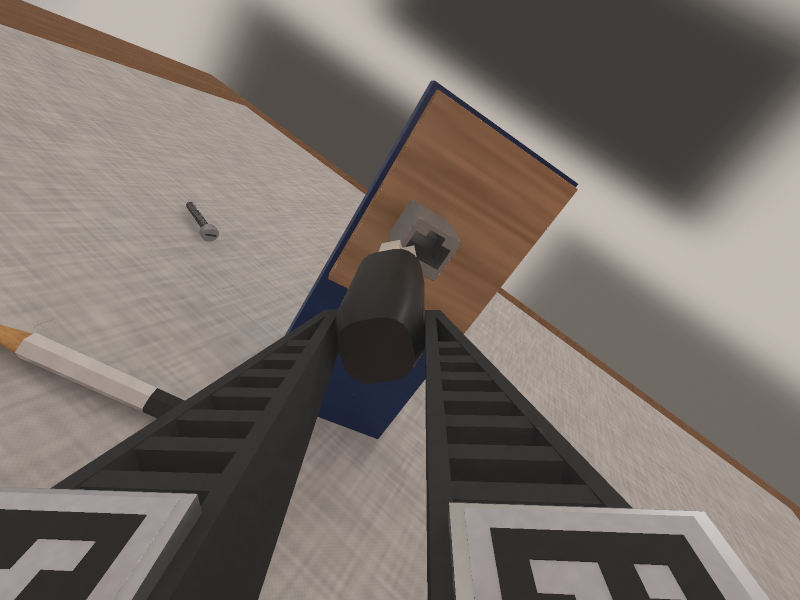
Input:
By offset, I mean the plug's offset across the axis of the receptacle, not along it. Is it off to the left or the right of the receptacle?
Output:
left

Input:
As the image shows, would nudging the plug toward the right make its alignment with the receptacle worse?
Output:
No

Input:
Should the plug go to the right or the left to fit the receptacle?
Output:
It should go to the right.

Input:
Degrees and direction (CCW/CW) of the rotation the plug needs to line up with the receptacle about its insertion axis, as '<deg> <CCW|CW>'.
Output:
43 CW

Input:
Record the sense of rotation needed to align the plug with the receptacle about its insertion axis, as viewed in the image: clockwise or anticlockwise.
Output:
clockwise

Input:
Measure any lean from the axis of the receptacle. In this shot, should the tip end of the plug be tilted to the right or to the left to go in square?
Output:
It should be tilted to the left.

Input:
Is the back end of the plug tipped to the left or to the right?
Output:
left

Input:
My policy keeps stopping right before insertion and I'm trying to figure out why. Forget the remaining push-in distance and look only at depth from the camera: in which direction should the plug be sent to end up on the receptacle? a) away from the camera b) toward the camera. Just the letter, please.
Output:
a

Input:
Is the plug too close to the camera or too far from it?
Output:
Too close

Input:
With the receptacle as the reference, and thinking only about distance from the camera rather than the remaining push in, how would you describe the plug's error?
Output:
Closer to the camera than the target

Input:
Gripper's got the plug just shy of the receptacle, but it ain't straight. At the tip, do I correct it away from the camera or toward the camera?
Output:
Toward

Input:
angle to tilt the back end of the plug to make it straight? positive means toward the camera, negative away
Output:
-8°

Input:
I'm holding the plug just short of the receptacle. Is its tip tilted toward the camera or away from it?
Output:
Away from the camera.
